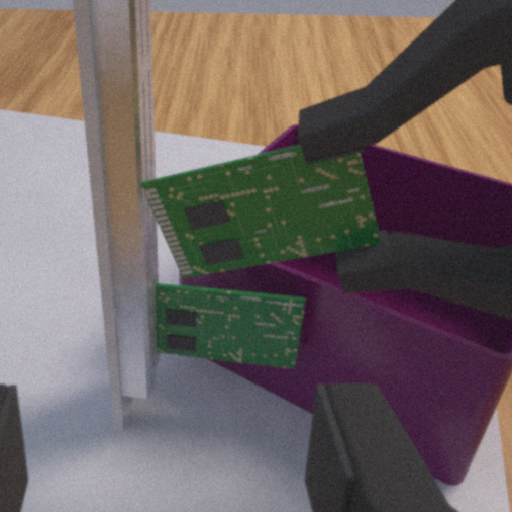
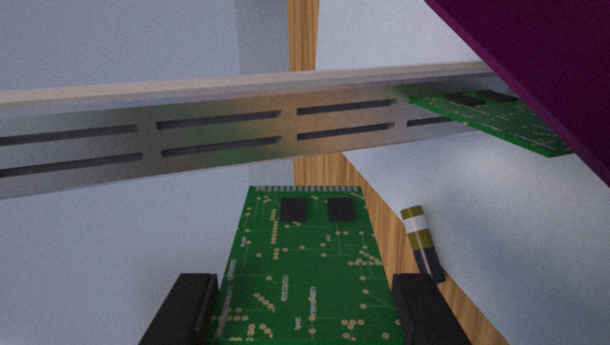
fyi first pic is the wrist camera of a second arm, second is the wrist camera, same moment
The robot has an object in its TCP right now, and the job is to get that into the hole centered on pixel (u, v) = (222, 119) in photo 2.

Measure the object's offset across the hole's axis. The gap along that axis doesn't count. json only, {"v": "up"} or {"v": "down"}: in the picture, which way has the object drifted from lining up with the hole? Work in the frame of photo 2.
{"v": "down"}
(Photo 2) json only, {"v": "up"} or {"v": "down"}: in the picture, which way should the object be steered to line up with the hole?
{"v": "up"}
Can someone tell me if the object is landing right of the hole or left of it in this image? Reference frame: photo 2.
It's landing right of it.
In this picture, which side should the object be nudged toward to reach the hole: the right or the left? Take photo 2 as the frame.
It should be nudged toward the left.
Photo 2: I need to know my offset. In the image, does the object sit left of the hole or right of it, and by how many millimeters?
Right of it, 24.1 mm
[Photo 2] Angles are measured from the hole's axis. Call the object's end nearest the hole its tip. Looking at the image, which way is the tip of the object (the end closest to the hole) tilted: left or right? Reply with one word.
right
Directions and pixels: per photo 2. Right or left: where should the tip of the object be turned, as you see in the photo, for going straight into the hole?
left
